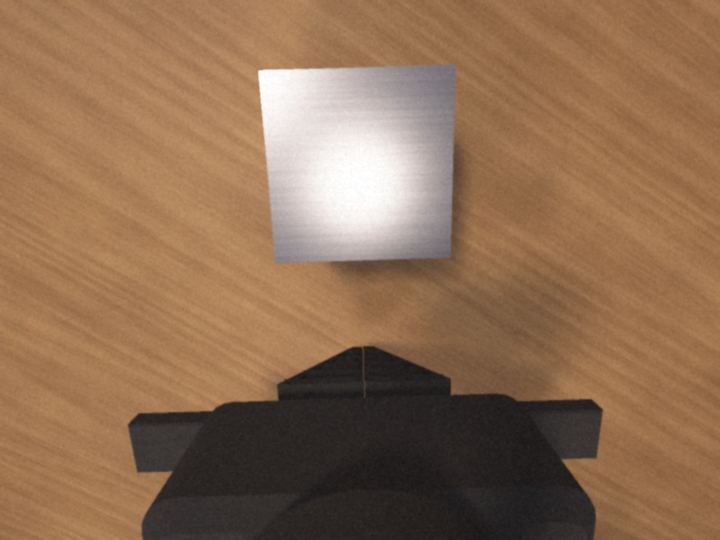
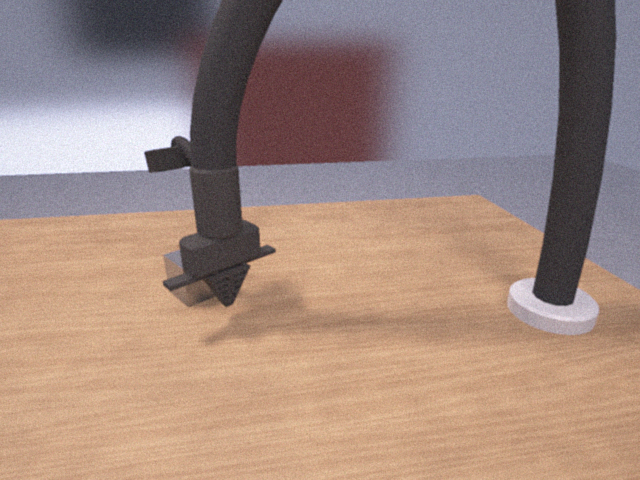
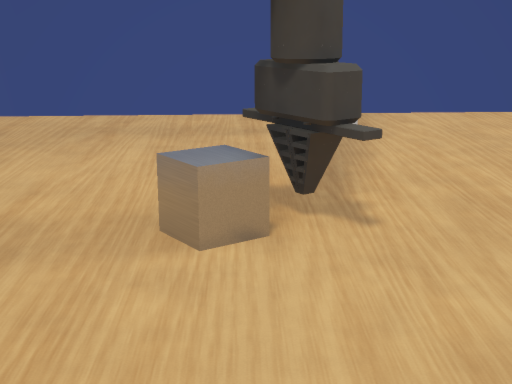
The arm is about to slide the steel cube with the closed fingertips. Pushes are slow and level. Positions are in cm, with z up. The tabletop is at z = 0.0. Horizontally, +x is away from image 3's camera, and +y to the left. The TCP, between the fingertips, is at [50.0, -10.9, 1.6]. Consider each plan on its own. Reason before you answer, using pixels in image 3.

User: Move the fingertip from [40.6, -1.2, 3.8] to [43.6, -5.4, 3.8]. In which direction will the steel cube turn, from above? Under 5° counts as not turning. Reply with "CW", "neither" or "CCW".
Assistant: Center of mass: [212, 194]
Path: [136, 195] to [217, 182]
Looking along the push, its line passes 2.2 cm right of the center of mass.
Pushing on the right turns it counterclockwise.
Answer: CCW

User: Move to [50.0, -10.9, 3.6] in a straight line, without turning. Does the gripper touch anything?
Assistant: Path of the gripper's tip: [304, 192] to [305, 163]
Height above the table: 1.6 cm to 3.6 cm
Nothing is in the way.
Answer: No.

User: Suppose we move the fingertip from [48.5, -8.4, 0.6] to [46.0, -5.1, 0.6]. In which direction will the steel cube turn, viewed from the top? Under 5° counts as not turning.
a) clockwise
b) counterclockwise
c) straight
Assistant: Center of mass: [212, 194]
Path: [267, 212] to [215, 223]
Looking along the push, its line passes 0.1 cm left of the center of mass.
That leaves almost no lever to turn it.
Answer: c

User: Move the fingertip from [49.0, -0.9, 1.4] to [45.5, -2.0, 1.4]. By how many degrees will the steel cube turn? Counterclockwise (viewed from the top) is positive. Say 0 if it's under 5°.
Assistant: Center of mass: [212, 194]
Path: [153, 200] to [164, 213]
Looking along the push, its line passes 2.9 cm right of the center of mass.
Pushing on the right turns it counterclockwise.
Answer: 35

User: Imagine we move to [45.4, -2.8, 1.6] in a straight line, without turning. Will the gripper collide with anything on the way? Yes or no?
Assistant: Path of the gripper's tip: [304, 192] to [177, 211]
Height above the table: 1.6 cm to 1.6 cm
After 3.6 cm, a finger hits the steel cube at [260, 155].
Answer: Yes
